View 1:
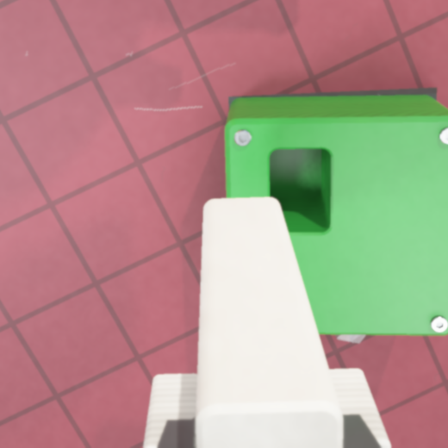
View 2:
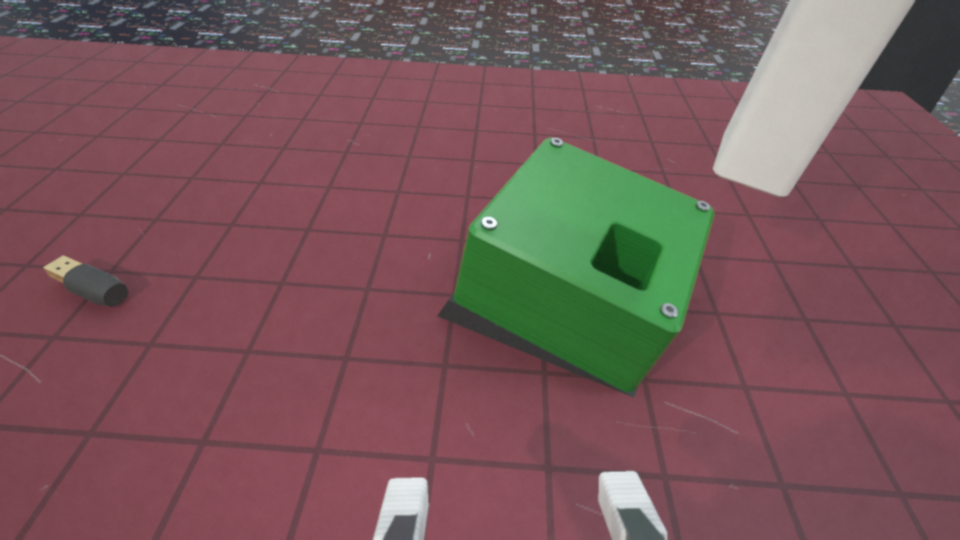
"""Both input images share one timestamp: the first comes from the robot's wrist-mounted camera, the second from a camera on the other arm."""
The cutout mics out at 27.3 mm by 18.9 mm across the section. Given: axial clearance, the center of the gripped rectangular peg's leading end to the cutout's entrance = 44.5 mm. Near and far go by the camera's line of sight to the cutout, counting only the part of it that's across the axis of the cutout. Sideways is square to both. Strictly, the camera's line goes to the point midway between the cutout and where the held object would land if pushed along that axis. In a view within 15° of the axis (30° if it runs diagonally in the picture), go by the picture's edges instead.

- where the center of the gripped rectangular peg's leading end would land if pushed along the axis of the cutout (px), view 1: (246, 189)
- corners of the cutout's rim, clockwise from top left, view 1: (269, 149), (331, 149), (330, 233), (270, 233)
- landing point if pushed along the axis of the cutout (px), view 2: (676, 277)
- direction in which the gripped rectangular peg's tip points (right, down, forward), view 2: [-0.11, 0.71, 0.70]
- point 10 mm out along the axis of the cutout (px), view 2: (640, 231)
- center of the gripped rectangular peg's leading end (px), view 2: (753, 163)
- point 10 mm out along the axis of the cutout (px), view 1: (302, 203)
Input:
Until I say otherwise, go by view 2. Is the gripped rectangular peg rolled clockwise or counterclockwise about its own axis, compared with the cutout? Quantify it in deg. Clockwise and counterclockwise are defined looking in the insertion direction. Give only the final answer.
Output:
0 degrees
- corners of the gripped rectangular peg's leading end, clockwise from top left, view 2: (727, 133), (788, 153), (783, 198), (713, 174)
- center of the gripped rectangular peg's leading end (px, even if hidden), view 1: (242, 249)
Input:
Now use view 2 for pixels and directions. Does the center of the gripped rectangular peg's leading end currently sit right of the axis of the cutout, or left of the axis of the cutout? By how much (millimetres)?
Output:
right, 16.6 mm
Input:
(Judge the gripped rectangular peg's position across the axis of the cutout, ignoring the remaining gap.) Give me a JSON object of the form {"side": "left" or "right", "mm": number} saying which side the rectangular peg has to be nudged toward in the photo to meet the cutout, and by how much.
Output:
{"side": "left", "mm": 16.6}
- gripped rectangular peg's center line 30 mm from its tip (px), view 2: (818, 47)
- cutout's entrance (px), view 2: (628, 253)
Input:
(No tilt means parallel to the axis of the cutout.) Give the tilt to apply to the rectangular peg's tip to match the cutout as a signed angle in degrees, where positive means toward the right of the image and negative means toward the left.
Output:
-4°
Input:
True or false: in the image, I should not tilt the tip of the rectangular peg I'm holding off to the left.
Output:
False
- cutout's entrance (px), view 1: (300, 192)
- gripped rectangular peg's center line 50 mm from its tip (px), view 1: (256, 373)
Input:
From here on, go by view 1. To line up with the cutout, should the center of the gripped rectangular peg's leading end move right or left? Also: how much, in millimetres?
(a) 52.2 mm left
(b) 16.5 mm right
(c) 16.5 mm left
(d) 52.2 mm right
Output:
b
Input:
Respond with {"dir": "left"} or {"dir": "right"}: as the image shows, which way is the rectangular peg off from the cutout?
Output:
{"dir": "left"}
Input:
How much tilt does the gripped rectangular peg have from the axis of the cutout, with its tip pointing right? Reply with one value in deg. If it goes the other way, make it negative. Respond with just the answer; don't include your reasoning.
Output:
-4
